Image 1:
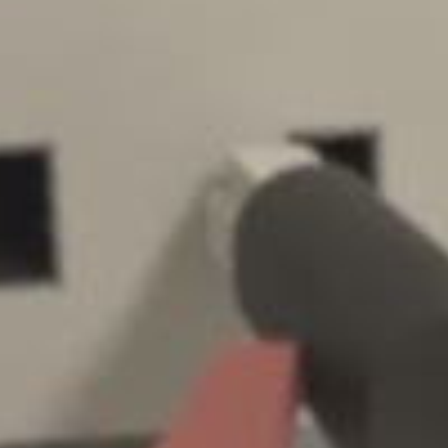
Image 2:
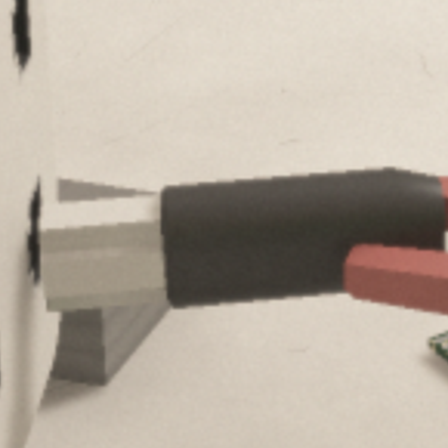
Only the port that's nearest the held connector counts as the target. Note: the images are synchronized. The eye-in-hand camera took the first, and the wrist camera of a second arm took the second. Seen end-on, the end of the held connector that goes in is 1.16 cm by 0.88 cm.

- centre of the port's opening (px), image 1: (334, 200)
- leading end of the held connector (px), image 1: (268, 211)
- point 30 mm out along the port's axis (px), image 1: (385, 316)
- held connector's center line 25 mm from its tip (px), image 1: (341, 292)
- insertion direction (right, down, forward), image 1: [-0.19, -0.34, 0.92]
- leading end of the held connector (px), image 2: (43, 258)
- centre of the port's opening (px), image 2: (37, 234)
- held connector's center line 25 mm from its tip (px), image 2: (245, 240)
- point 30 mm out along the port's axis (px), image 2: (273, 235)
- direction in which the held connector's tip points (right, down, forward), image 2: [-0.99, 0.07, -0.15]
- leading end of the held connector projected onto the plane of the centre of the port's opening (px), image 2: (27, 258)
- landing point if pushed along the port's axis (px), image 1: (266, 204)
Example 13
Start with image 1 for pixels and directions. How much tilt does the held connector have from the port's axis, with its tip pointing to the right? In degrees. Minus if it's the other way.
-8
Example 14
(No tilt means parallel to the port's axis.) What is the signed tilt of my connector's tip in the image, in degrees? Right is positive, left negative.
-8°
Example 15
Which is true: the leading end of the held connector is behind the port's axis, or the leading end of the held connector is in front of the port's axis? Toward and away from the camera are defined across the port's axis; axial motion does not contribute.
in front
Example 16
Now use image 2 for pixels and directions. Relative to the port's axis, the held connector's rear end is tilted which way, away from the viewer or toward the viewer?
away
